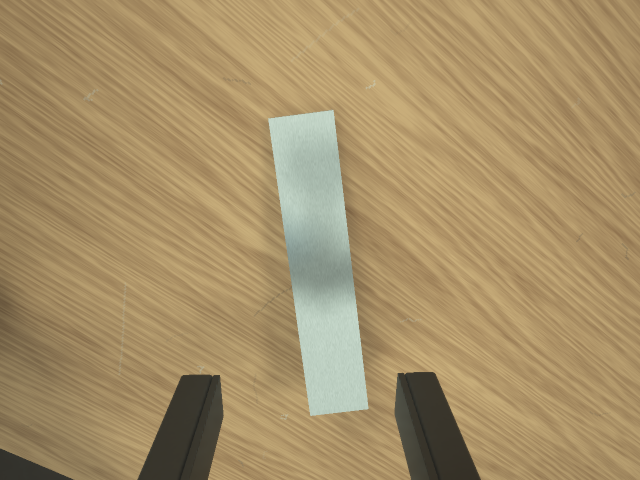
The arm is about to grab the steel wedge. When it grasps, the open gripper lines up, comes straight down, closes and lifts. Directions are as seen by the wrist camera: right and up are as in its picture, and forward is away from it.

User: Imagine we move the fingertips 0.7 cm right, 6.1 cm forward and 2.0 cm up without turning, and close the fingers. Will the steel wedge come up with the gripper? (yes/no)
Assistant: yes
